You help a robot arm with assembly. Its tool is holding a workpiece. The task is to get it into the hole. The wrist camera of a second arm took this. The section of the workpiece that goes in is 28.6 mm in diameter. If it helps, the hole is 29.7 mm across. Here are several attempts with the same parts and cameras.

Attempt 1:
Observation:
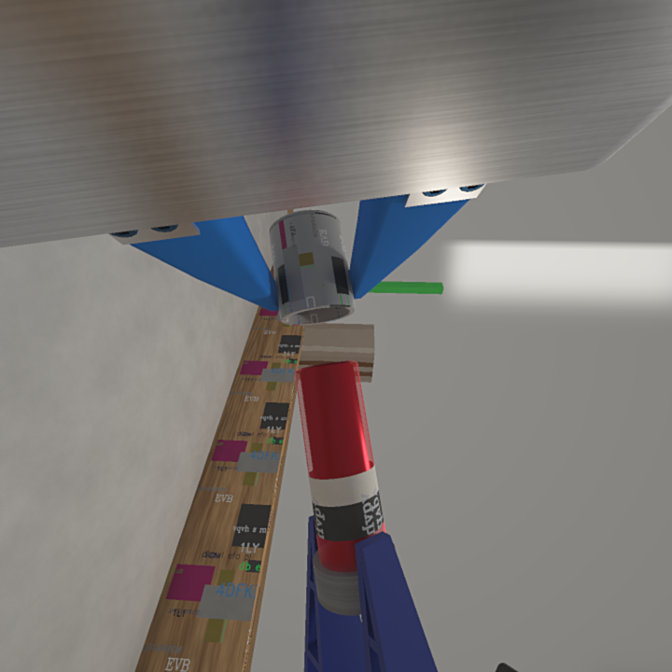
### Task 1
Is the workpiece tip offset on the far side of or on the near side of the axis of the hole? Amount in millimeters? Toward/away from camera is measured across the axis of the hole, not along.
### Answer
0.0 mm

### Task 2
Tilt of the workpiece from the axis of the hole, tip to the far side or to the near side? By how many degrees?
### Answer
0°
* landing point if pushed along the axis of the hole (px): x=318, y=316

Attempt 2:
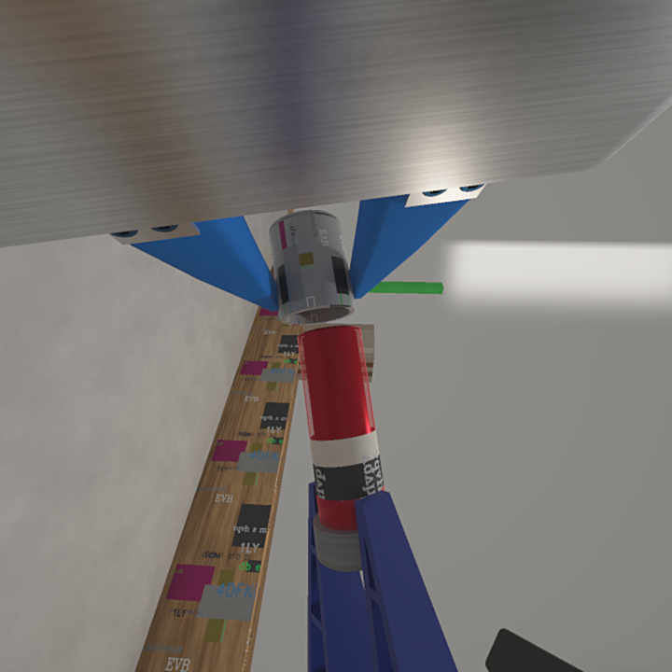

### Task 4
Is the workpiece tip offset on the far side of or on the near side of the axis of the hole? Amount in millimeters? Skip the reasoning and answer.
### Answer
near side, 3.0 mm

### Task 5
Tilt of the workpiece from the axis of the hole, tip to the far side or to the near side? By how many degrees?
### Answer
near side, 1°
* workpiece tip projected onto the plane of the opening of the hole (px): x=325, y=313

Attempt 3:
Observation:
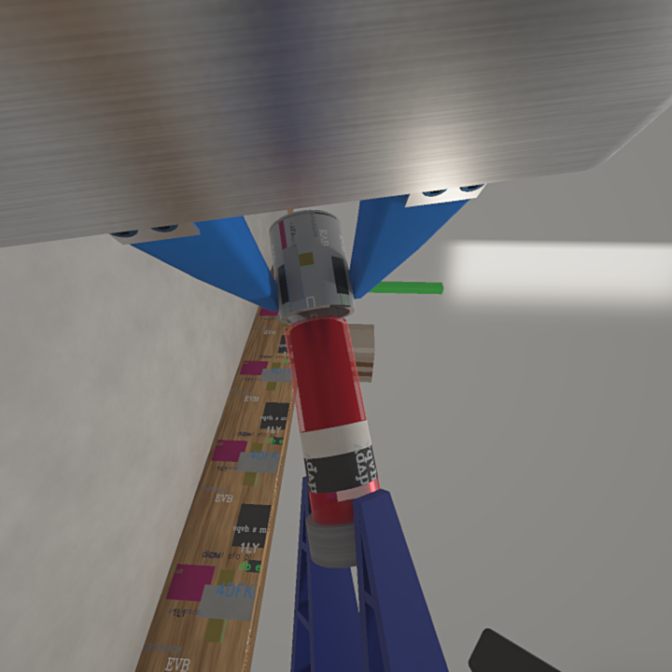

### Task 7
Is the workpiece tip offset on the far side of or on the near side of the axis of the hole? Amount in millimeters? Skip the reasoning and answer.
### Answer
near side, 2.0 mm

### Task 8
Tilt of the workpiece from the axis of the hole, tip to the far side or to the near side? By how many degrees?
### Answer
far side, 4°
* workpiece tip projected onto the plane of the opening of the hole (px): x=314, y=316

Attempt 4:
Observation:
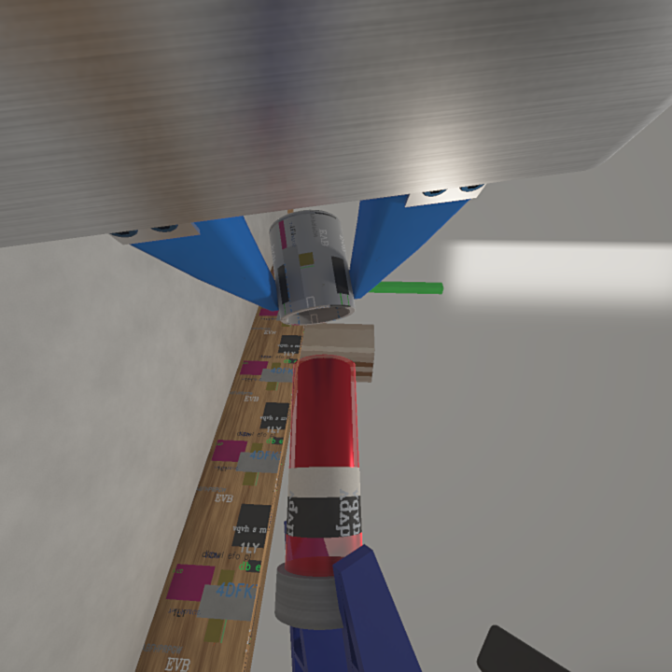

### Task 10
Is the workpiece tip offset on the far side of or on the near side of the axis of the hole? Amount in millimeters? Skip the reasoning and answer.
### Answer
far side, 4.2 mm

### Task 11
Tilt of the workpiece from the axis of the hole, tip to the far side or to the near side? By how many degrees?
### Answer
far side, 15°
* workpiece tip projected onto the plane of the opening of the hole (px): x=317, y=318

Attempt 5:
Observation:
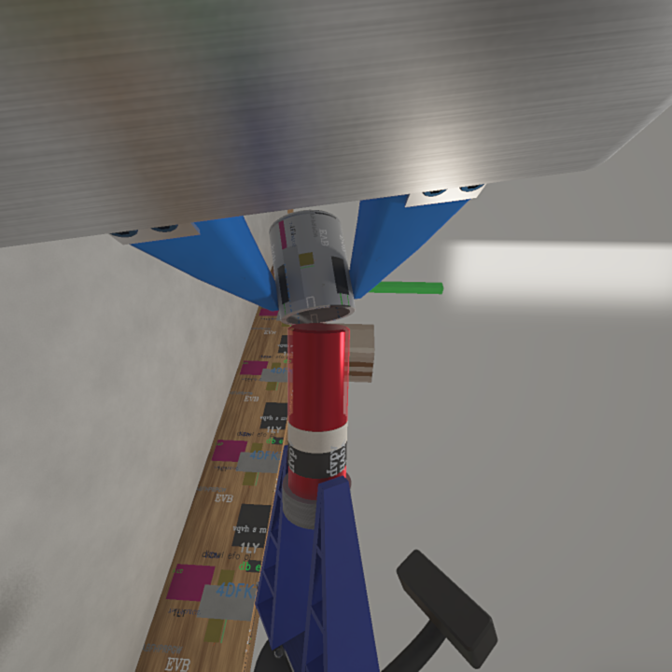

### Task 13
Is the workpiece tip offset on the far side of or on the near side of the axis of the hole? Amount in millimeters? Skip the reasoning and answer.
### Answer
far side, 0.1 mm

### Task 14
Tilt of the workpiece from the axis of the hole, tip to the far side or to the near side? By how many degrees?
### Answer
near side, 19°
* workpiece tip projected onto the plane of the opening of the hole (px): x=317, y=316

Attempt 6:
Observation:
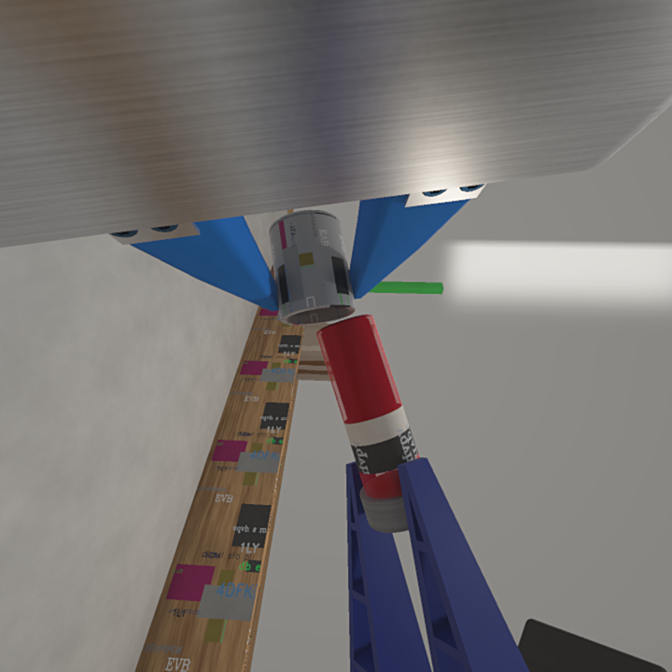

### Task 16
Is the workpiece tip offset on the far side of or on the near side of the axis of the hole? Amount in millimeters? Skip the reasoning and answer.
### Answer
far side, 7.3 mm

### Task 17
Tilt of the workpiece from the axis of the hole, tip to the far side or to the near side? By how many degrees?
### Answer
near side, 4°
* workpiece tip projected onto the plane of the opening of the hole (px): x=342, y=316

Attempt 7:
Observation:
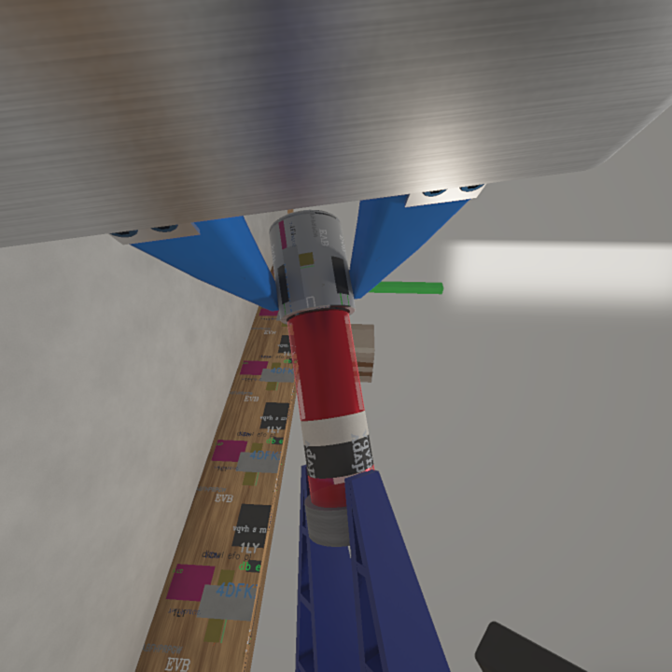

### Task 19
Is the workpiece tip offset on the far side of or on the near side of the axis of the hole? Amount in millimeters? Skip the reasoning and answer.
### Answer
far side, 0.1 mm

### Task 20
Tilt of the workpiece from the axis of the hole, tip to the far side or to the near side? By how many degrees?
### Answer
0°
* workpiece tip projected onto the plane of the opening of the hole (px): x=317, y=316

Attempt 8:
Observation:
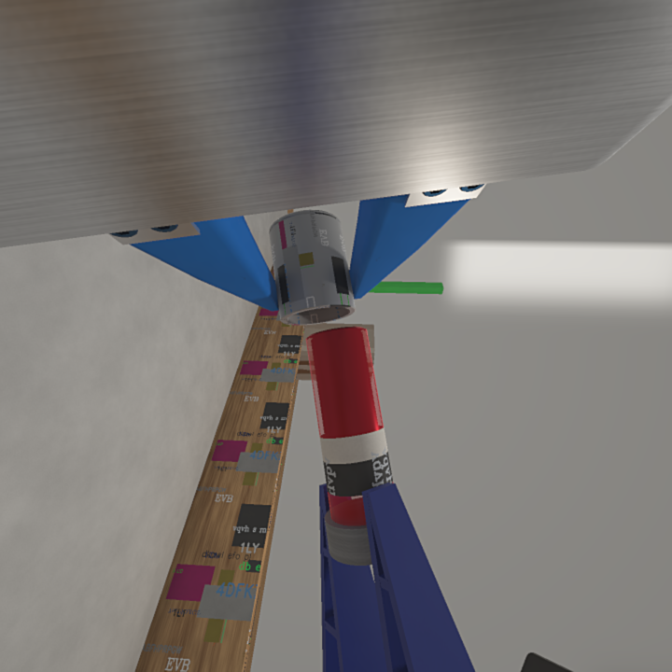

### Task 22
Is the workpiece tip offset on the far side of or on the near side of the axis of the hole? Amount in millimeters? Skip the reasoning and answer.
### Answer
far side, 2.0 mm

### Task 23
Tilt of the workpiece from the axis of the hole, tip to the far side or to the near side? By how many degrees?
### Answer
0°
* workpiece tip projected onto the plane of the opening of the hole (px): x=333, y=315
